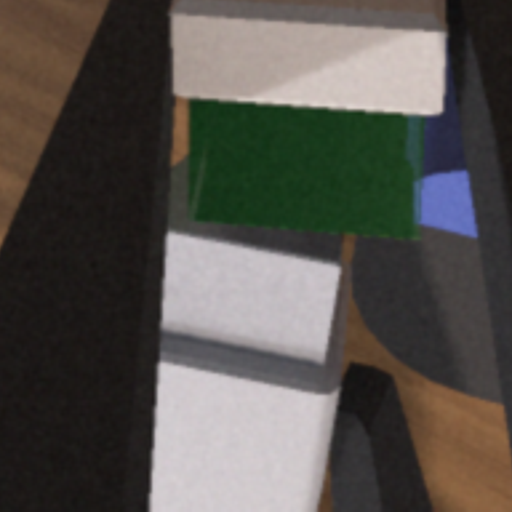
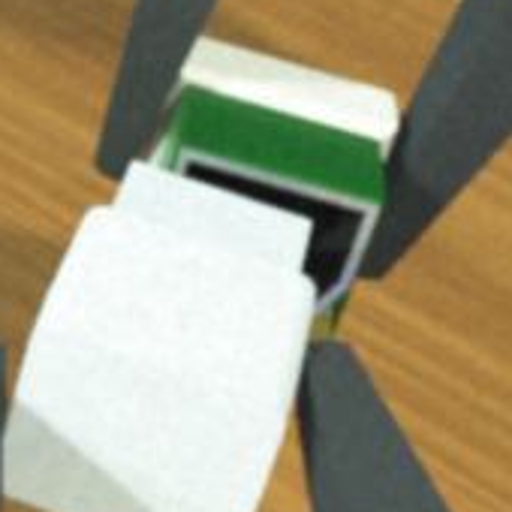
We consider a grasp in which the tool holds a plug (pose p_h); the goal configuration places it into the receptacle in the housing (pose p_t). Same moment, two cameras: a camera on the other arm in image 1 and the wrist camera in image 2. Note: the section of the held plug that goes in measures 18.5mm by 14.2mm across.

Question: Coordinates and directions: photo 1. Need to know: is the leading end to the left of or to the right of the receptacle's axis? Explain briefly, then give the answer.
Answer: Leading end at (255, 195), receptacle at (309, 173)
Gap along the axis ≈ 3.2 mm
Pushed straight in, it lands at (256, 167)
Its miss has a component of 53.8 px left
Scale that way ≈ 10.01 px/mm
Offset = 53.8 / 10.01 = 5.4 mm
So: left
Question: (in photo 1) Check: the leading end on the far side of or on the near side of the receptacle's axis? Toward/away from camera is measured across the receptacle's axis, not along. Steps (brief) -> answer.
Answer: Photo 1: leading end at (255, 195), receptacle at (309, 173)
Photo 2: leading end at (203, 247), receptacle at (256, 244)
Let g be the gap along the axis, d the offset away from photo 1's camera, and s the offset to the right in photo 1
s ≈ -5.4 mm
In photo 1 it looks 2.2 mm out along the axis: 0.8 g - 0.6 d - 0.01 s = 2.2
In photo 2 it looks 0.7 mm out along the axis: 0.51 g + 0.81 d + 0.29 s = 0.7
Solving: g = 3.2 mm, d = 0.8 mm
So: far side
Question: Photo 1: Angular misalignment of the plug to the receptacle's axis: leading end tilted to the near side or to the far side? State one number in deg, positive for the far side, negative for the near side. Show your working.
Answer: Leading end at (255, 195)
30 mm back along its center line: (221, 425)
If it were straight, that would be at (253, 438)
The difference has a component of 11.0 px to the far side
At about 7.64 px/mm, that's 11.0 / 7.64 = 1.4 mm
Its rear end leans asin(1.4 / 30) = 3° that way, so its leading end points to the near side
So: -3
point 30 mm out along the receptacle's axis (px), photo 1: (304, 420)
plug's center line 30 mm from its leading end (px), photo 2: (142, 428)
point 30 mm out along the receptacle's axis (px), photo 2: (248, 423)
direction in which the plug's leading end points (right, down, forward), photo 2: [0.25, -0.35, 0.90]
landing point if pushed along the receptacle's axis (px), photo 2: (204, 231)
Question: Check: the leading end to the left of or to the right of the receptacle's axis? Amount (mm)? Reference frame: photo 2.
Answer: left, 5.3 mm
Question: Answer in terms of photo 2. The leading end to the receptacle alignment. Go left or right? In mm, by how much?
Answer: right, 5.3 mm
